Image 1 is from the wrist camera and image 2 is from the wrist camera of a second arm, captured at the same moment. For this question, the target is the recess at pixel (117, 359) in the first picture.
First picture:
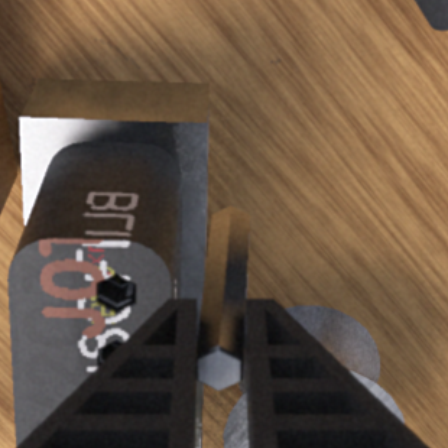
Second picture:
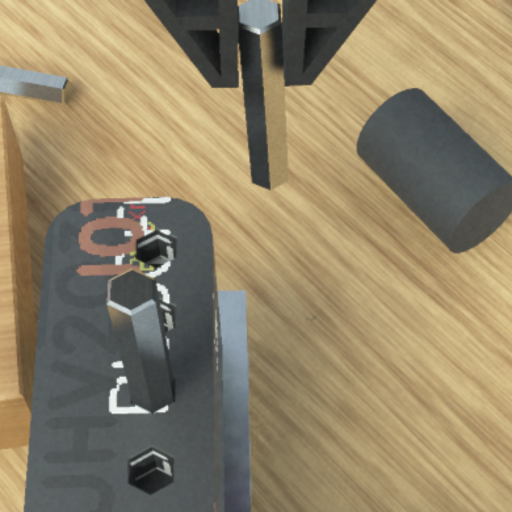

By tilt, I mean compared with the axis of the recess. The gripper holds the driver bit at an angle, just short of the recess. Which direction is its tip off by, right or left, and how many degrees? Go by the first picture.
Right, 2 degrees
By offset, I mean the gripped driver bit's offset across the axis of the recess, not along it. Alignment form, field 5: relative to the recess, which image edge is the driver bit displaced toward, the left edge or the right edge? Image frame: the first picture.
Right edge
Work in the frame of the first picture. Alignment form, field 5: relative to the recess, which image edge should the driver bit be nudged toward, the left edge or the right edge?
Left edge
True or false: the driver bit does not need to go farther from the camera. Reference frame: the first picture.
False
